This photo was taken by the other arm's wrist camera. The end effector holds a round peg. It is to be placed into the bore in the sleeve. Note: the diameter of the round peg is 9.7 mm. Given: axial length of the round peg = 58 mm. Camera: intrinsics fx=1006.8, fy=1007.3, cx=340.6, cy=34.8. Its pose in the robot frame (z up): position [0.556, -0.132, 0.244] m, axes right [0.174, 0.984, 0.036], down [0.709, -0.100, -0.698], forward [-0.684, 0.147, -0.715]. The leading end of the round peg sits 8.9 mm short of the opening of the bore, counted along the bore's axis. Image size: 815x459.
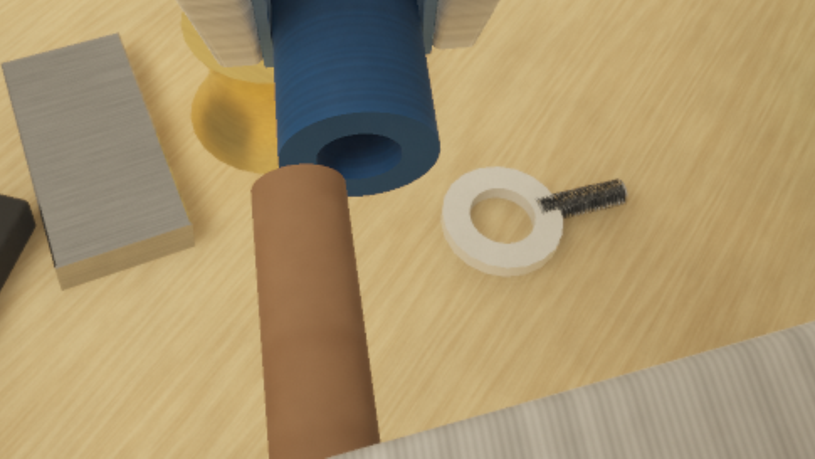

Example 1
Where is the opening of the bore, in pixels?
(359, 157)

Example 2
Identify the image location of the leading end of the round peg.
(298, 189)

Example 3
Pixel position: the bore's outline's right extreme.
(402, 153)

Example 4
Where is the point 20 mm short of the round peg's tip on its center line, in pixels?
(318, 385)

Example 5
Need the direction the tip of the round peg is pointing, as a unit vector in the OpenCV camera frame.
[-0.11, -0.78, 0.61]

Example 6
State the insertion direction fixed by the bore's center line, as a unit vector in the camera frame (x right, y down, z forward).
[-0.08, -0.79, 0.61]

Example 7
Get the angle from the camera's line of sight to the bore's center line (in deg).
59°

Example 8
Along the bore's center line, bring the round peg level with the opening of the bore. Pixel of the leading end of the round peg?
(294, 115)

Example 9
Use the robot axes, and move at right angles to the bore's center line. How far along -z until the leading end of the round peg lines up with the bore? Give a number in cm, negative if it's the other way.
0.9

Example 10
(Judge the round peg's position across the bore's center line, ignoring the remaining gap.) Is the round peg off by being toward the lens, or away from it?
Toward the lens, 10 mm.

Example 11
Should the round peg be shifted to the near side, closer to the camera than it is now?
No

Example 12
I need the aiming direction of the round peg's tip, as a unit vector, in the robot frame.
[-0.99, 0.05, 0.10]

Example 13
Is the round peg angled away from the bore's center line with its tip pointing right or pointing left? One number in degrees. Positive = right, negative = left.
-2

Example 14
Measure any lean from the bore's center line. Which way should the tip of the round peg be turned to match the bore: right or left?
Right

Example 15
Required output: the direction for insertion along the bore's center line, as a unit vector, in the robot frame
[-0.99, 0.09, 0.11]

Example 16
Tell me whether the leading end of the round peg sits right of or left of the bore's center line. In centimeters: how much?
Left, 0.7 cm

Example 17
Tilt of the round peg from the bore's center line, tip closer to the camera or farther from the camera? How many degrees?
0°
